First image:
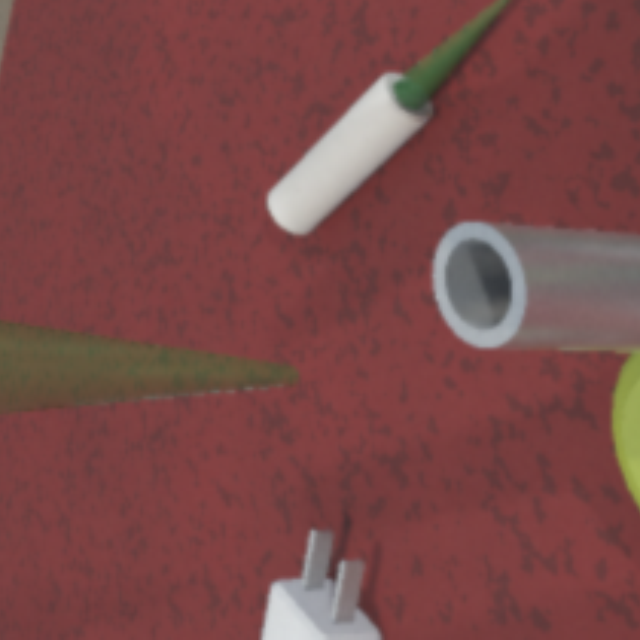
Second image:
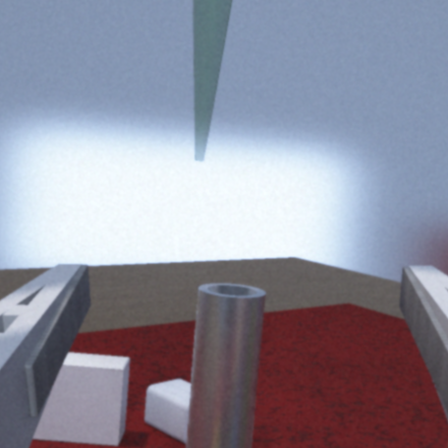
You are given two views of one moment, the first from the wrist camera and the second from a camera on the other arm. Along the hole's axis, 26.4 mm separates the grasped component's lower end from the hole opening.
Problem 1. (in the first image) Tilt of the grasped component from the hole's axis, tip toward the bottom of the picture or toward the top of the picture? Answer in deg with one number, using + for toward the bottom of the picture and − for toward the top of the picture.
1

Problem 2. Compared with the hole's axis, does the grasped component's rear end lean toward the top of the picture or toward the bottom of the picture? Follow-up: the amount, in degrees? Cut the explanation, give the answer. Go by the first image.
1° up

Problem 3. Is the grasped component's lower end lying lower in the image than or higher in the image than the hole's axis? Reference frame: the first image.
Lower
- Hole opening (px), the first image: [477, 283]
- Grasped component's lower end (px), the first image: [293, 375]
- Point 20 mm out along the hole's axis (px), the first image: [339, 276]
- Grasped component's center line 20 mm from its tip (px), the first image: [132, 370]
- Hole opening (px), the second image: [232, 290]
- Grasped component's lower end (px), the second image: [199, 160]
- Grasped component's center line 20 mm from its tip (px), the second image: [207, 65]
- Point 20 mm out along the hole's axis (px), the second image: [240, 196]
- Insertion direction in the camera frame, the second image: [-0.09, 0.99, 0.10]
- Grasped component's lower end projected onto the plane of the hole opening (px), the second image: [189, 282]
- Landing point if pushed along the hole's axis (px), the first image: [482, 378]

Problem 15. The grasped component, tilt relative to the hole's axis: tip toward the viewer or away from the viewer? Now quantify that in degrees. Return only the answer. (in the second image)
1° away

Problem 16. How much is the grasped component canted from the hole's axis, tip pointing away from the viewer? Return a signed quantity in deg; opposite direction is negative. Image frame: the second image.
1
